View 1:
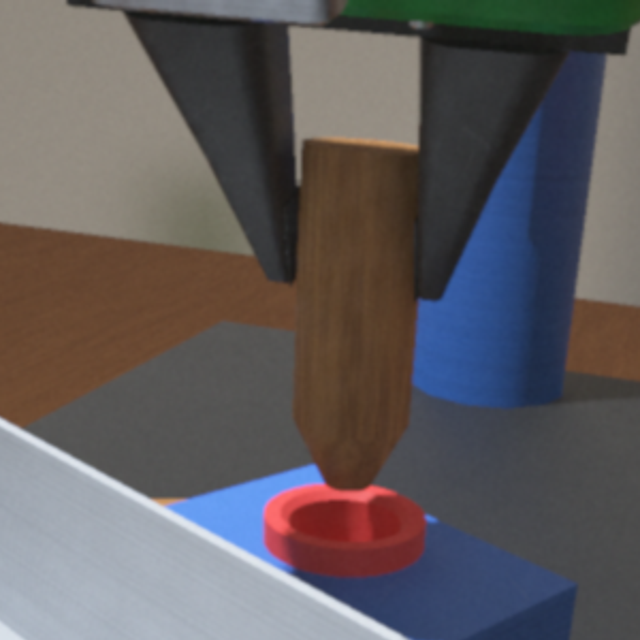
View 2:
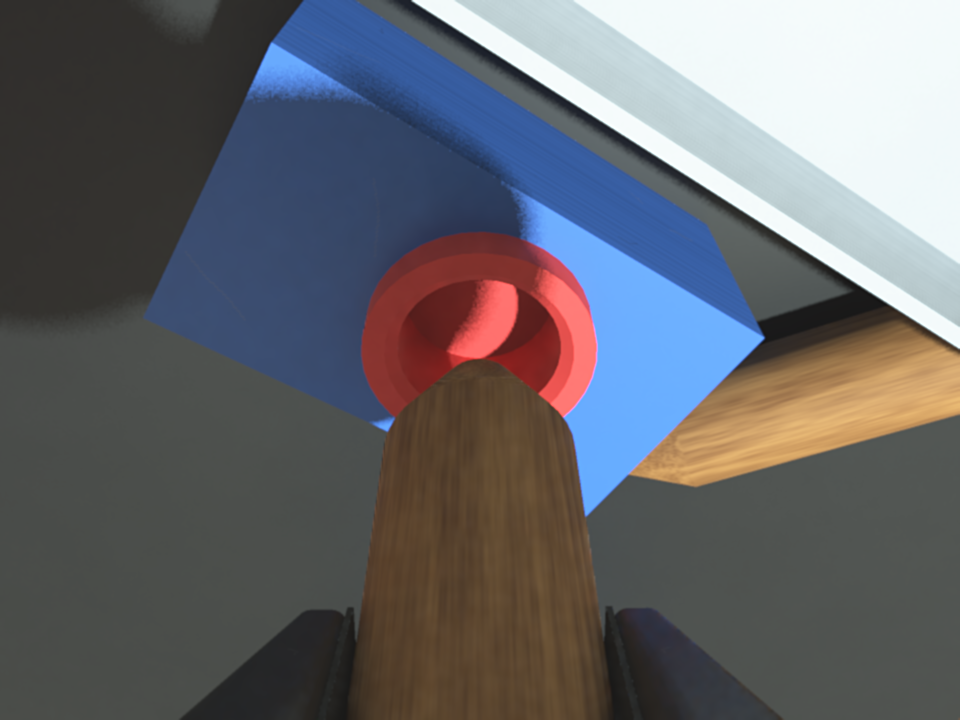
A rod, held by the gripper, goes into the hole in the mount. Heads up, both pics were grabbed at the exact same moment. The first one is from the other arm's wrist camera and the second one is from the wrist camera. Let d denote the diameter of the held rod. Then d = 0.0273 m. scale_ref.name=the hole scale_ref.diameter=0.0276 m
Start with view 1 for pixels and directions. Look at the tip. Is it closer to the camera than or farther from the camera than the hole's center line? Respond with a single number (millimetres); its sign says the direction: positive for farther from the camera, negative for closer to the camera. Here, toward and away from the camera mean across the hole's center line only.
0.0
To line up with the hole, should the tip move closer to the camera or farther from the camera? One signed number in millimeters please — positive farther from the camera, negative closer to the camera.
0.0
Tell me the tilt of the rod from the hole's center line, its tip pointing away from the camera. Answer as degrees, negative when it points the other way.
0
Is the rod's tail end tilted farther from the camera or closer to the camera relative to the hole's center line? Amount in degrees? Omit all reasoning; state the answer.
0 degrees
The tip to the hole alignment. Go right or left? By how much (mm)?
0.0 mm
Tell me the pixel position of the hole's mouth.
(345, 514)
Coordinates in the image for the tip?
(347, 483)
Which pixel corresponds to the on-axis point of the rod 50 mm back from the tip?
(359, 274)
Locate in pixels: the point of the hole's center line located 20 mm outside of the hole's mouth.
(350, 436)
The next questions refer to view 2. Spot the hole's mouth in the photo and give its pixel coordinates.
(479, 357)
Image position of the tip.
(479, 387)
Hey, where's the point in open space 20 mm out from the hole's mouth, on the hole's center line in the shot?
(479, 436)
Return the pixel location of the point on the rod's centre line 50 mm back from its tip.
(480, 664)
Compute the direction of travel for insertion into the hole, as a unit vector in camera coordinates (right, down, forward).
[0.00, -0.58, 0.82]
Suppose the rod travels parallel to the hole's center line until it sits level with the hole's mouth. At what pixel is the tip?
(479, 357)
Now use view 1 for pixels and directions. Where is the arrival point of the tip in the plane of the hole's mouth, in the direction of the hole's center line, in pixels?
(345, 514)
